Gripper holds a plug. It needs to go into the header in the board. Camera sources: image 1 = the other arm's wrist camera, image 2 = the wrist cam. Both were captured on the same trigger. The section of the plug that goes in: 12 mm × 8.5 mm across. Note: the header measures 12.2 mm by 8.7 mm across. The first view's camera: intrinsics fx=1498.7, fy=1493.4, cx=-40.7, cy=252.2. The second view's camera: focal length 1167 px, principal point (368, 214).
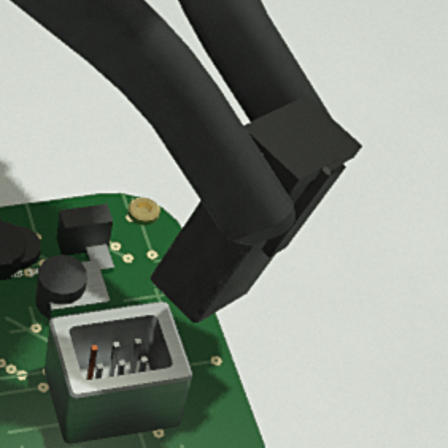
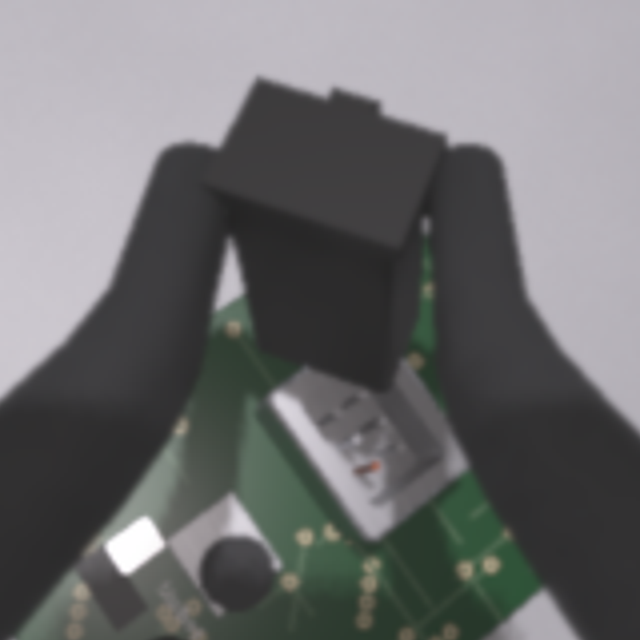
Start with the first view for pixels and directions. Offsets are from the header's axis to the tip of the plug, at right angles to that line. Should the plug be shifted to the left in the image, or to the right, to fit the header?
It should be shifted to the left.
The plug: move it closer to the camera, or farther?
Closer
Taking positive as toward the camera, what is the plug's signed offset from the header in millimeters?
-3.9 mm
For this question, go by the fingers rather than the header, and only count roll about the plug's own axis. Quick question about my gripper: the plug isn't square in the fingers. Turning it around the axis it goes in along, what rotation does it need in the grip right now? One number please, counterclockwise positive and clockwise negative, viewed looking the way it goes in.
20°
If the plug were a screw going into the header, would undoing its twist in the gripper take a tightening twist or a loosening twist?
It would take a loosening twist of 20 degrees.
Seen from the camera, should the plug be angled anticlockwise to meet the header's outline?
No
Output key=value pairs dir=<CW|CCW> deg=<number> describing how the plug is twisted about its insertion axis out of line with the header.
dir=CCW deg=31
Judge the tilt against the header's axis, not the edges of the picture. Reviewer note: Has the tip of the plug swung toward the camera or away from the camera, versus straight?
The tip has swung 10° toward the camera.
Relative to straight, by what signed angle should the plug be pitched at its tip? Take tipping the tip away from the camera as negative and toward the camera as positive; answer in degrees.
-10°
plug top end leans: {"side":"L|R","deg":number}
{"side":"R","deg":16}
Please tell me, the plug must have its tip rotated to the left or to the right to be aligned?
To the right.
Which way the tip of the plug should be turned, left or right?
It should be turned to the right.
